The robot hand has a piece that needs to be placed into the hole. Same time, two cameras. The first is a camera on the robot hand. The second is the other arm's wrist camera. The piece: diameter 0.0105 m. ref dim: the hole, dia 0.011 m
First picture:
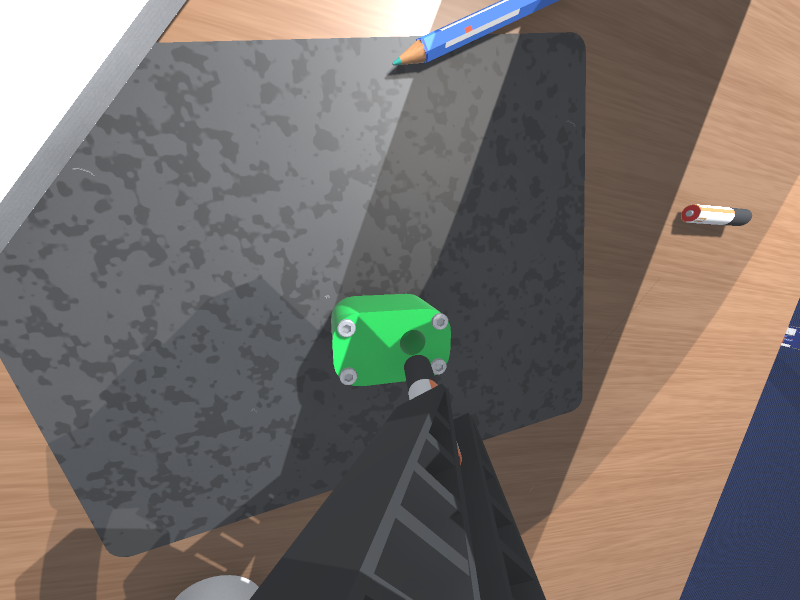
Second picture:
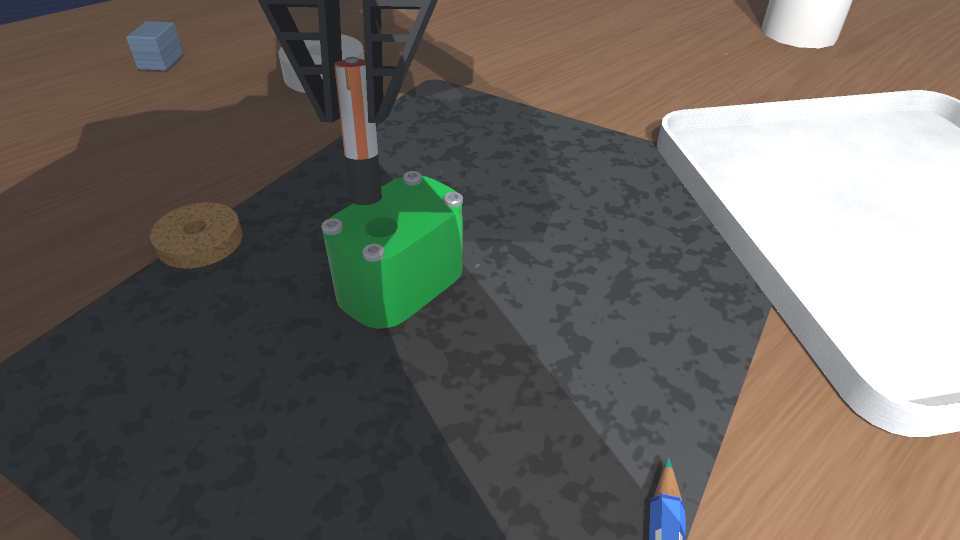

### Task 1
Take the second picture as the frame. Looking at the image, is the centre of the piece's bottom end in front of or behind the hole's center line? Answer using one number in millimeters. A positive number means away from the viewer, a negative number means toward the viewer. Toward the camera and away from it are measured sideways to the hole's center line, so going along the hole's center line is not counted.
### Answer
5.5
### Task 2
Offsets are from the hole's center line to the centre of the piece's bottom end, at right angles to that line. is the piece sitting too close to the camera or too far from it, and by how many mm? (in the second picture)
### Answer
too far from the camera, 5.5 mm
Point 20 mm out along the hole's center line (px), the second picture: (375, 176)
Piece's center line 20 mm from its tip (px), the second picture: (360, 140)
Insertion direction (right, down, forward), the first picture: [-0.25, -0.22, 0.94]
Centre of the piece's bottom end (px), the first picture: (417, 365)
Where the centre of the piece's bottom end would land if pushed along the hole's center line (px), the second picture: (368, 218)
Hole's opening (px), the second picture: (381, 227)
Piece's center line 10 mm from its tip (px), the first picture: (421, 381)
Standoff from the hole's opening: 8.0 mm
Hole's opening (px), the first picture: (412, 342)
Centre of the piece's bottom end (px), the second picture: (366, 199)
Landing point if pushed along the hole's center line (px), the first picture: (411, 357)
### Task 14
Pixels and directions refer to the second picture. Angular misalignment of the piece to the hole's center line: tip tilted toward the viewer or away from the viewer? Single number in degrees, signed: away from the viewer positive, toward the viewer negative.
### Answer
-11.5
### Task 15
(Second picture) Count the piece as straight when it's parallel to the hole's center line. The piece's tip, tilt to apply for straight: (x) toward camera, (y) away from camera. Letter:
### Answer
y
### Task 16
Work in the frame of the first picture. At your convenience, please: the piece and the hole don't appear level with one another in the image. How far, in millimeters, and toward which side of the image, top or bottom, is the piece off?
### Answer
Toward the bottom, 6.7 mm
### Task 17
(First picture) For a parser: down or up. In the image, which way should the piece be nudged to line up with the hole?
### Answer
up
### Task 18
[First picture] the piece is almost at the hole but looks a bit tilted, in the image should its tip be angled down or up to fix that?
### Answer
its tip should be angled down.
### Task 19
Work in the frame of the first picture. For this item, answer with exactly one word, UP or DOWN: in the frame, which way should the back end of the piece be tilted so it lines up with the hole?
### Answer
UP
